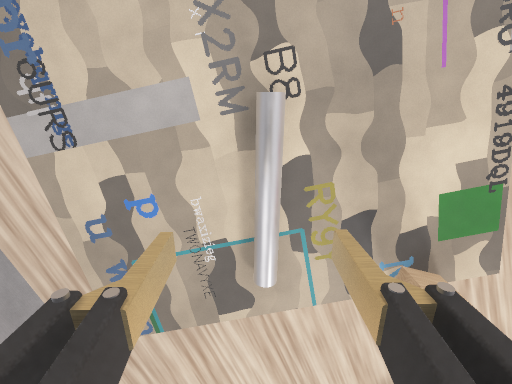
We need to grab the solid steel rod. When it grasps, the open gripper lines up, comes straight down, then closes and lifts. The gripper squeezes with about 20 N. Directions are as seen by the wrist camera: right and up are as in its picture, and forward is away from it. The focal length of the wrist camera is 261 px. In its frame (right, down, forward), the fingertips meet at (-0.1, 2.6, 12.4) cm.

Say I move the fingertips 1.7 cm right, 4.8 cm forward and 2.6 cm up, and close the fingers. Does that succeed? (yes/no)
no

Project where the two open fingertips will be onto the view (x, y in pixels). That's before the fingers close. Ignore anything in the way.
(223, 192) and (336, 190)

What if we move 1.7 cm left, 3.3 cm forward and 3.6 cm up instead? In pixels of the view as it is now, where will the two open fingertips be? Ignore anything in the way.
(162, 175) and (287, 173)

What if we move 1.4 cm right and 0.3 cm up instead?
(204, 240) and (362, 238)

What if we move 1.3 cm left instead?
(146, 246) and (304, 244)

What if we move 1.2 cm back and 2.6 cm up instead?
(166, 192) and (340, 189)
